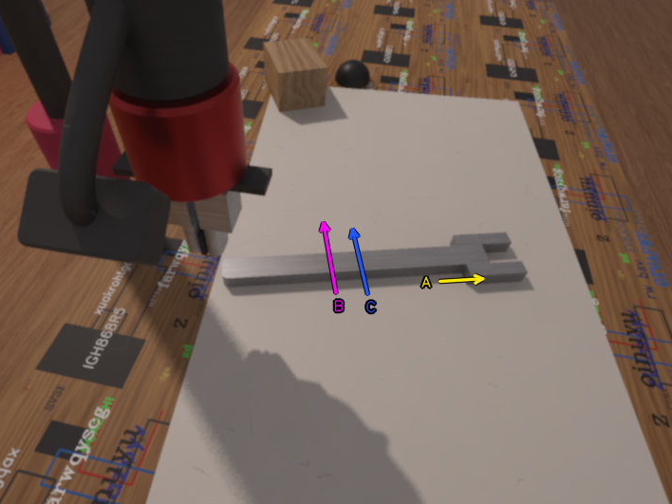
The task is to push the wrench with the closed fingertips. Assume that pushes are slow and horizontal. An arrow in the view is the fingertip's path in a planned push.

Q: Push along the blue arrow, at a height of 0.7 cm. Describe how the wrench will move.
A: It slides, and turns clockwise by about 30° (seen from above).
